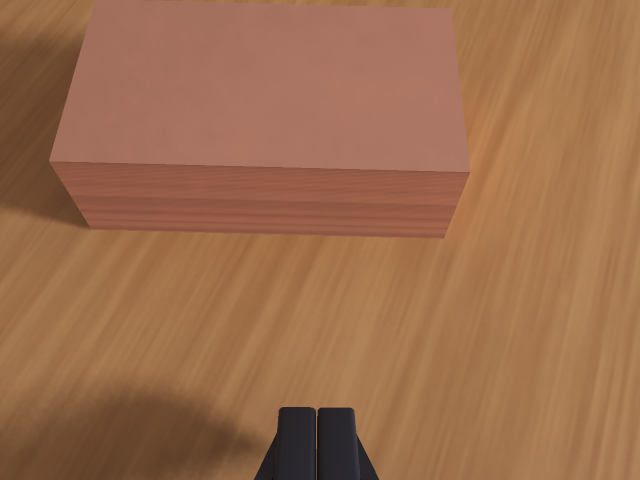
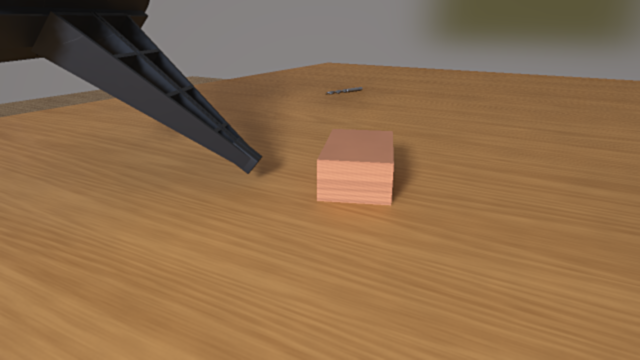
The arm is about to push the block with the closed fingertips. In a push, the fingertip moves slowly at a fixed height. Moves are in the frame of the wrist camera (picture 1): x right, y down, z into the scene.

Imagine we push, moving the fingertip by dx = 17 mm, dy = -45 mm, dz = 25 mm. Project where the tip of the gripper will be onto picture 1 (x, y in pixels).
(404, 159)

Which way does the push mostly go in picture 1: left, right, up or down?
up

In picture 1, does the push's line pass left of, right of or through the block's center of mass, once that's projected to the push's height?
Right of it

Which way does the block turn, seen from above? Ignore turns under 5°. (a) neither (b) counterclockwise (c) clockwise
b
